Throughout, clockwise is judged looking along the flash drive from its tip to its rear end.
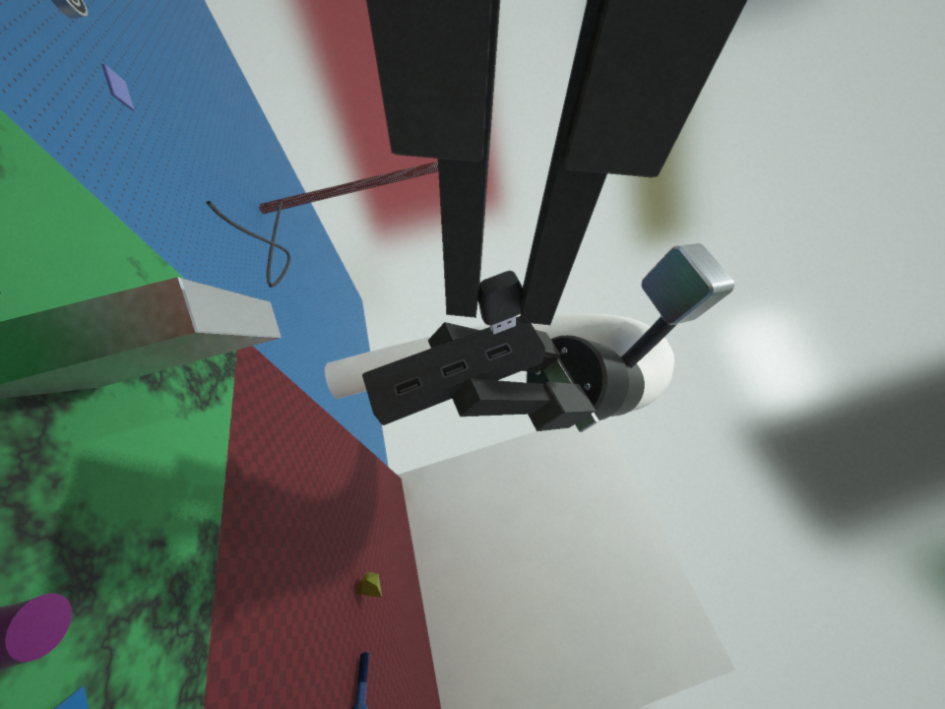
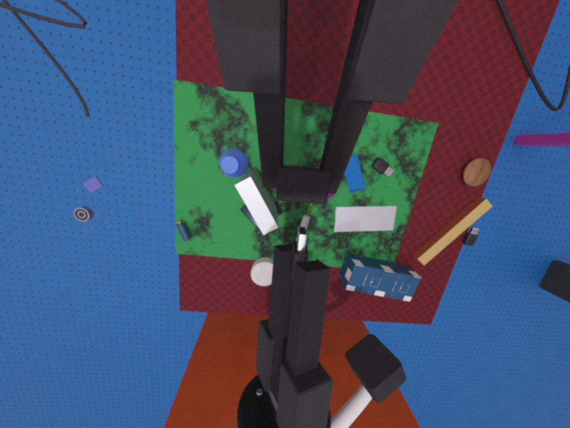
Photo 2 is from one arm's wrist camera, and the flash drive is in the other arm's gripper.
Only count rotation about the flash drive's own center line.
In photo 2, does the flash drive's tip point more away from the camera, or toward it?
toward
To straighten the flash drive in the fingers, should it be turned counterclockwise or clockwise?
counterclockwise
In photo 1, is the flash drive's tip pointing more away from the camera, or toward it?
away
